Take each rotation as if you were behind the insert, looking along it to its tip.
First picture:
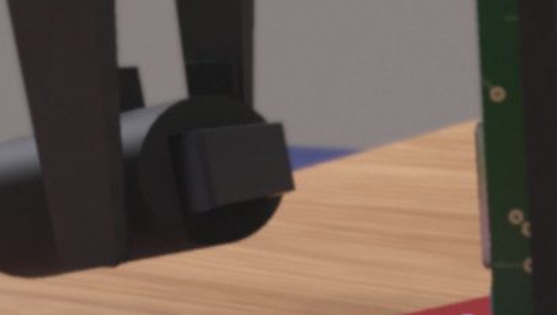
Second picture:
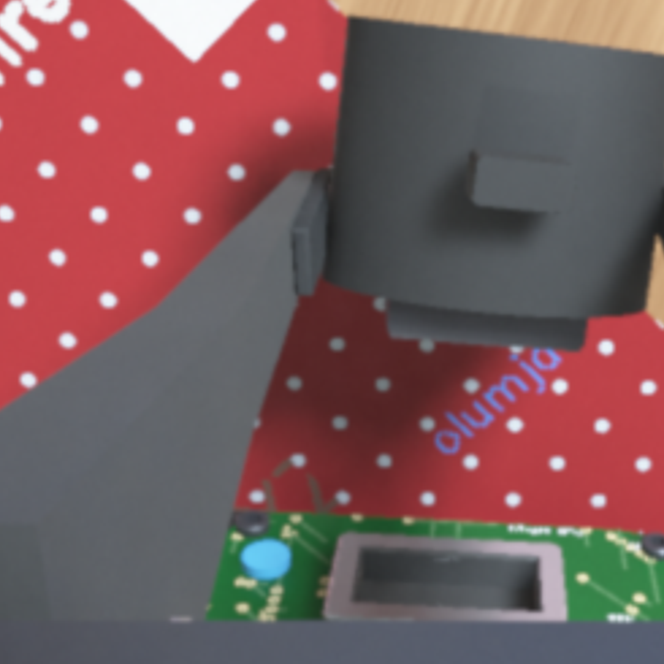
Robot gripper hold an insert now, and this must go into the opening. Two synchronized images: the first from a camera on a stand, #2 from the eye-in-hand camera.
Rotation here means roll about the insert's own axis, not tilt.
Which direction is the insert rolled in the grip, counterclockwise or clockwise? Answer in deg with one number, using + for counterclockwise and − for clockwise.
8
